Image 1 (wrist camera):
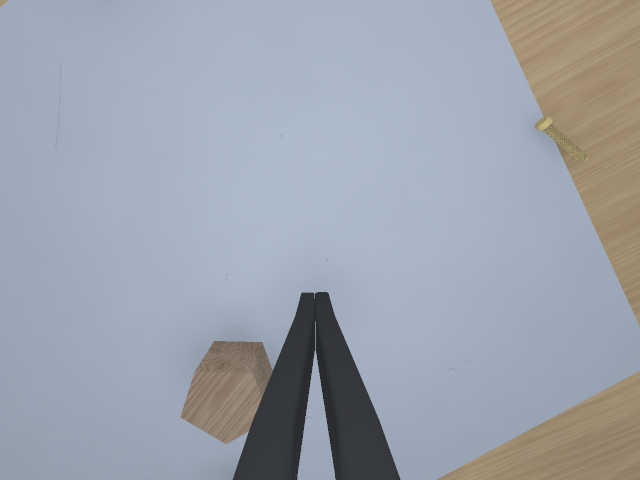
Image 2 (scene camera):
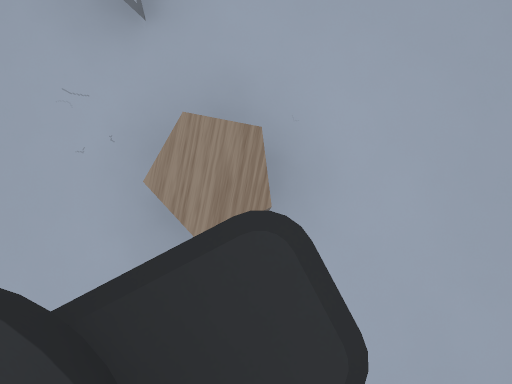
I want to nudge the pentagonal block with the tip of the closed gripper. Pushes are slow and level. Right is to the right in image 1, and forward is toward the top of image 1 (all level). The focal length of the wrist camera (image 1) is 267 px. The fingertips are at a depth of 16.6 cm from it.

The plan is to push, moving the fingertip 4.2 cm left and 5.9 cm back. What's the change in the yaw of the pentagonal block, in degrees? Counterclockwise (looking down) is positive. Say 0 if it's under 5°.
-16

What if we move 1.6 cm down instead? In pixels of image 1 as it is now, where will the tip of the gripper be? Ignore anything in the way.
[314, 298]

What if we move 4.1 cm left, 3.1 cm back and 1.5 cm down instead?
[256, 341]
